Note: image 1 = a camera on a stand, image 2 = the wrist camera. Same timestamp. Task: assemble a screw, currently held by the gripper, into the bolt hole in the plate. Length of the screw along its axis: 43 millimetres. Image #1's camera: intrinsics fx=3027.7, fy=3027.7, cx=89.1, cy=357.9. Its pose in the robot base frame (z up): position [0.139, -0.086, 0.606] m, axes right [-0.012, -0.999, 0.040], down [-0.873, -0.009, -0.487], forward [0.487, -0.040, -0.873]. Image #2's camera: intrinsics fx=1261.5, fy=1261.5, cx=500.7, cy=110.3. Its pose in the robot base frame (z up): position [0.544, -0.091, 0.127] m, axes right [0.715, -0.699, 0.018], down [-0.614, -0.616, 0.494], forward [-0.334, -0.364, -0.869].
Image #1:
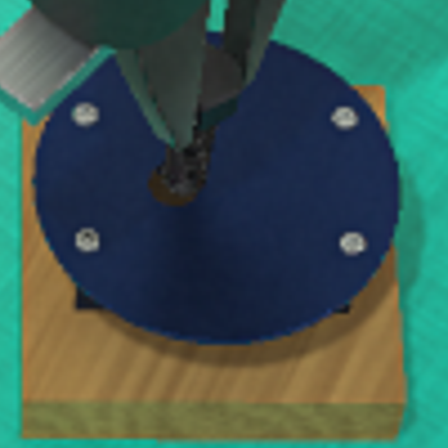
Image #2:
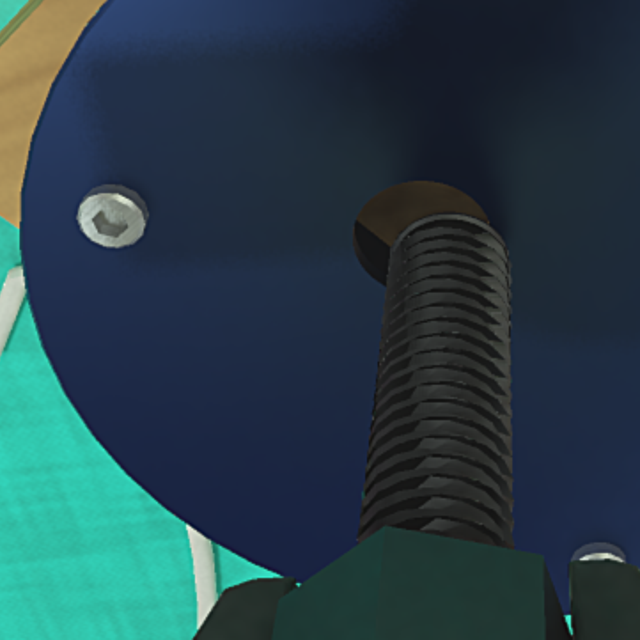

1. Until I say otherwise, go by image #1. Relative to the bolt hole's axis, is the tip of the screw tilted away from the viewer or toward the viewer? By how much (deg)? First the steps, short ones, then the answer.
If it were straight, the screw would be seen about 33° from end-on
It's seen about 31° from end-on
Its back end leans 33 - 31 = 2° toward the viewer, so its tip points away from the viewer
Answer: 2 deg away
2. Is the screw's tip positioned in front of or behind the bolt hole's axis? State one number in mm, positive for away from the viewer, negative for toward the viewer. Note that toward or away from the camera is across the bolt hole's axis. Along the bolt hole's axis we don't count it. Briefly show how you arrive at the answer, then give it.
Image #1: tip at x=184, y=177, bolt hole at x=174, y=183
Image #2: tip at x=450, y=257, bolt hole at x=422, y=239
Let g be the gap along the axis, d the offset away from image #1's camera, and s the offset to the right in image #1
s ≈ 2.1 mm
In image #1 it looks 1.8 mm out along the axis: 0.54 g + 0.84 d = 1.8
In image #2 it looks 1.3 mm out along the axis: 0.58 g - 0.54 d + 0.61 s = 1.3
Solving: g = 1.3 mm, d = 1.3 mm
Answer: +1.3
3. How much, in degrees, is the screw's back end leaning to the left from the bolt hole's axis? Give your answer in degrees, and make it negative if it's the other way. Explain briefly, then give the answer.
Tip at x=184, y=177
30 mm back along its center line: x=196, y=105
If it were straight, that would be at x=194, y=100
The difference has a component of 3.0 px to the right
At about 4.72 px/mm, that's 3.0 / 4.72 = 0.6 mm
Its back end leans asin(0.6 / 30) = 1° that way, so its tip points to the left
Answer: -1
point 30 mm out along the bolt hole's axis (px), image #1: x=183, y=107
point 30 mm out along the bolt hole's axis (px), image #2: x=405, y=524
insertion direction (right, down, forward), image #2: [-0.02, -0.49, 0.87]
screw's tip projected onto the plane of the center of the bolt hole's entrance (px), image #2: x=450, y=248
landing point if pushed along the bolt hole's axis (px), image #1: x=184, y=180
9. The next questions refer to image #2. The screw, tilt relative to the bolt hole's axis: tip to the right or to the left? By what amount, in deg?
1 deg right
